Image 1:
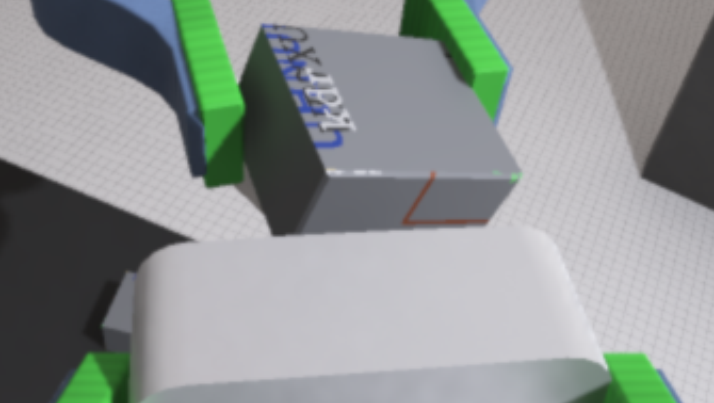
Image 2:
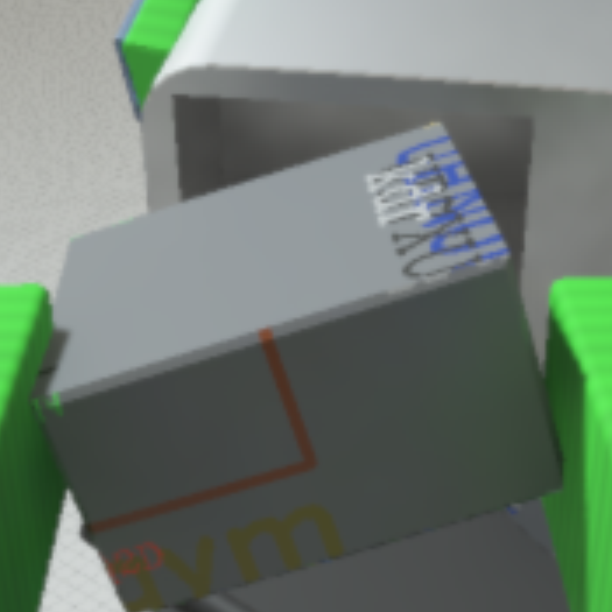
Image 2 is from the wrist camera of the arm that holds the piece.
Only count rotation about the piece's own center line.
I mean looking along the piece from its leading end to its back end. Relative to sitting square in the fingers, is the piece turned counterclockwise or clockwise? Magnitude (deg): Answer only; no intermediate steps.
Clockwise, 17°
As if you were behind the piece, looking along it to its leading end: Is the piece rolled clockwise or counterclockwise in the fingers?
Counterclockwise
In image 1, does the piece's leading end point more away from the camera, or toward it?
Toward
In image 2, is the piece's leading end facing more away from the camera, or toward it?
Away
